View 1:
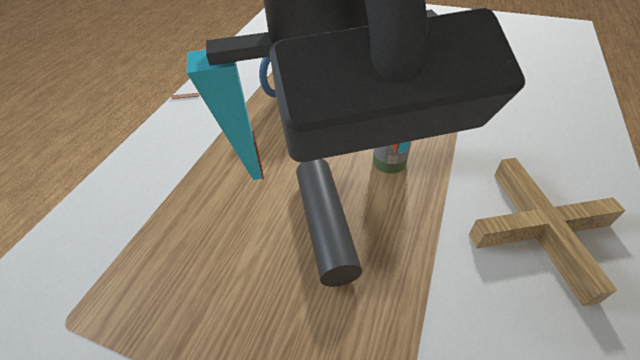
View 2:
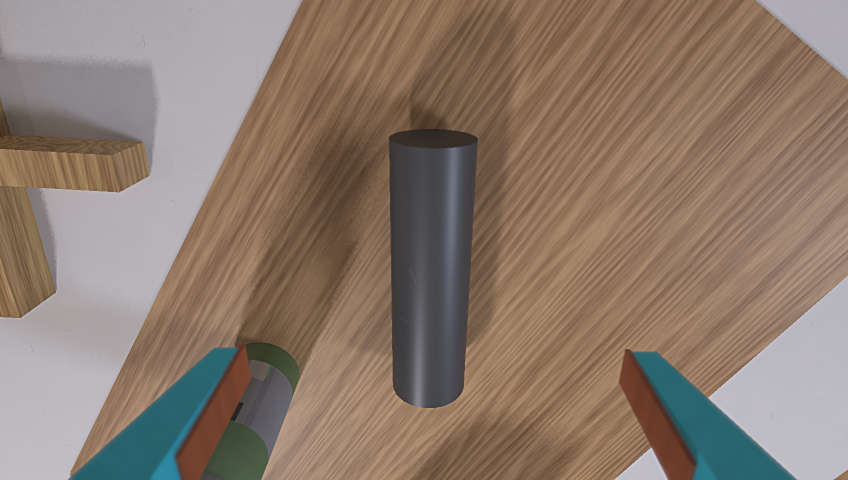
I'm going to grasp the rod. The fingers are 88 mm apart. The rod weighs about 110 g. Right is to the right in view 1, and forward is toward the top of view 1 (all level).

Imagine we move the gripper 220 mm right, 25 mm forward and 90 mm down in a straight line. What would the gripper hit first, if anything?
Nothing
